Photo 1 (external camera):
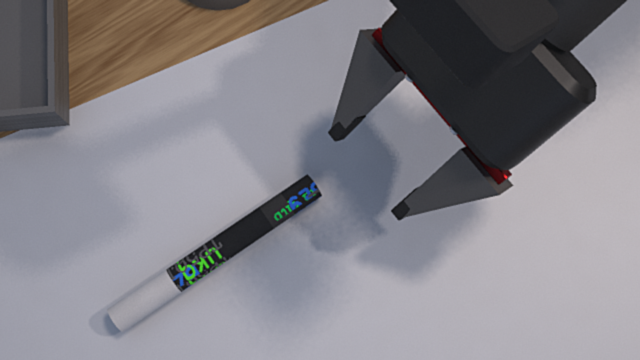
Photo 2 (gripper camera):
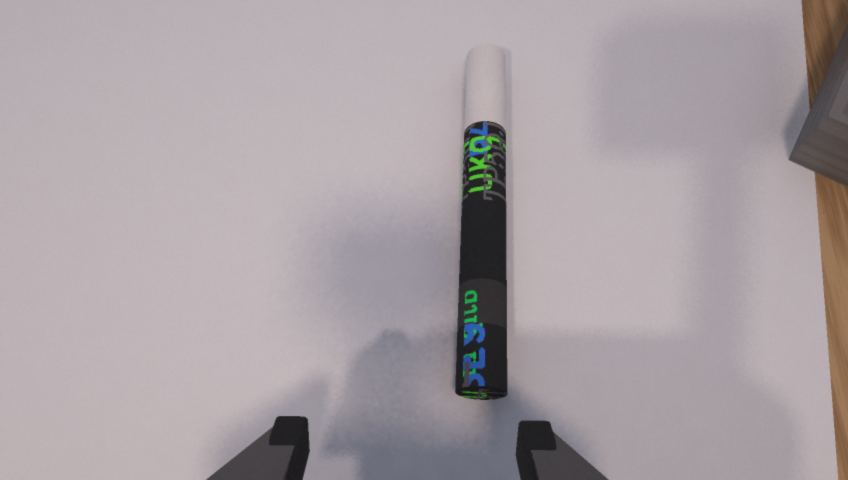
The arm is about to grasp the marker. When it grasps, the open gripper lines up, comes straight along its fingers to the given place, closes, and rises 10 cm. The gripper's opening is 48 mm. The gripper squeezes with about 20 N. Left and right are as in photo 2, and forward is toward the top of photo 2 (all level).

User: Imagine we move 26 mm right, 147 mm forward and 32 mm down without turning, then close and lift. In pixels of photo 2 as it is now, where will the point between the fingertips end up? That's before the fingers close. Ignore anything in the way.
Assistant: [481, 64]

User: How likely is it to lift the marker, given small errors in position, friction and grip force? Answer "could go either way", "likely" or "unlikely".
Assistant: could go either way

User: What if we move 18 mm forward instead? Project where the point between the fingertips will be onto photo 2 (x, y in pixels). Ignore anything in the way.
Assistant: [413, 361]

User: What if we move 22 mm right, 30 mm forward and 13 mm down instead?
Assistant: [495, 334]
